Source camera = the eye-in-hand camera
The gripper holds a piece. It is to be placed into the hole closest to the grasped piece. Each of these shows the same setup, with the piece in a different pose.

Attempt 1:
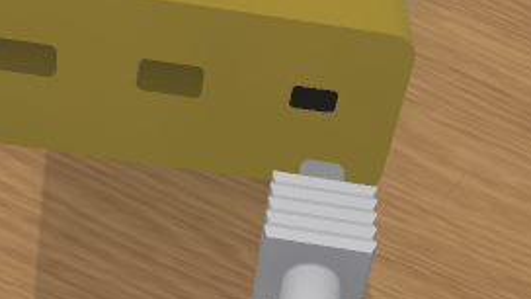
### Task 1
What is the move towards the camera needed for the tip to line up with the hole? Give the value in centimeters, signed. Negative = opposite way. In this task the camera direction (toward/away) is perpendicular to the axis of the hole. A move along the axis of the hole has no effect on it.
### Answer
0.07
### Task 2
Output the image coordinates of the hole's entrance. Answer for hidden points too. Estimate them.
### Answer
(313, 99)
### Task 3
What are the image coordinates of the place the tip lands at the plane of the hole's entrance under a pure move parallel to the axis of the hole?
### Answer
(321, 102)
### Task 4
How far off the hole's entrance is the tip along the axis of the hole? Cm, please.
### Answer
1.80 cm

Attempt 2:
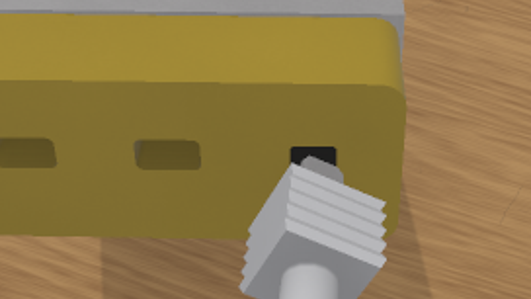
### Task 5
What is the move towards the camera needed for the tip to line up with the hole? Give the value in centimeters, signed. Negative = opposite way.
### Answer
-0.70
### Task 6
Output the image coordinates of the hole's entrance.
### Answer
(313, 157)
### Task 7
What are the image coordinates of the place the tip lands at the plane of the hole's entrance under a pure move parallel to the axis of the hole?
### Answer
(320, 127)
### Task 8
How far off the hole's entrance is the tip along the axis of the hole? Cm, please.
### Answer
1.05 cm

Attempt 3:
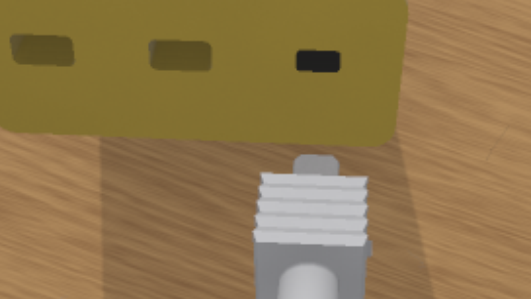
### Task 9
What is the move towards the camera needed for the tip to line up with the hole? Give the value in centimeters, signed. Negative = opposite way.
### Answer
0.01
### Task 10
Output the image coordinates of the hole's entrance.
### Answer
(318, 61)
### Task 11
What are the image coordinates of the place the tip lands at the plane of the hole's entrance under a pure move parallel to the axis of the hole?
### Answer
(318, 61)
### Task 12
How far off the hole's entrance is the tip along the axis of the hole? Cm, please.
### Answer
2.82 cm

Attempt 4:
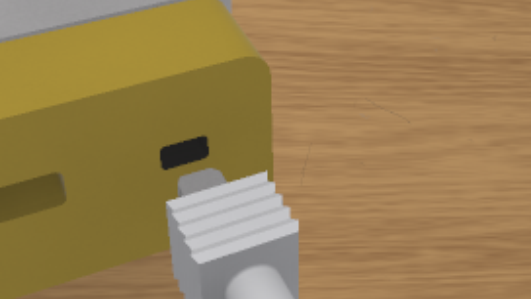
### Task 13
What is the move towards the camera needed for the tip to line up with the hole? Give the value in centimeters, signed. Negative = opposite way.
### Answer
0.01
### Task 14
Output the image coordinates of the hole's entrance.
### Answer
(184, 152)
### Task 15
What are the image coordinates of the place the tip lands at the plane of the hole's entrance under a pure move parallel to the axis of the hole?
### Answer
(183, 153)
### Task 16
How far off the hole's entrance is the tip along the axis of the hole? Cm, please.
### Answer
0.70 cm

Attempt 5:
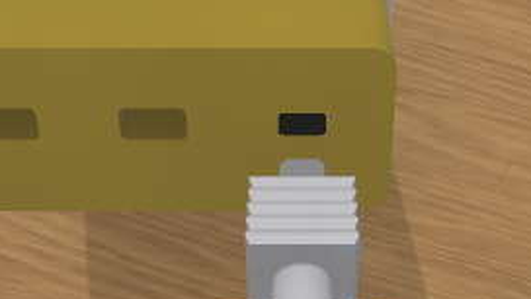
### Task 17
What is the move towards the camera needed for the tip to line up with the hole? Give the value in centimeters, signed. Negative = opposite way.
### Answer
0.00
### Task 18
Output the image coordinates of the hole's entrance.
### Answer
(302, 124)
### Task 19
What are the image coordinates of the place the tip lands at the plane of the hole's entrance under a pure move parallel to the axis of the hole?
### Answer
(302, 124)
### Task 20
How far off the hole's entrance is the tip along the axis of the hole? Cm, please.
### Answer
1.10 cm
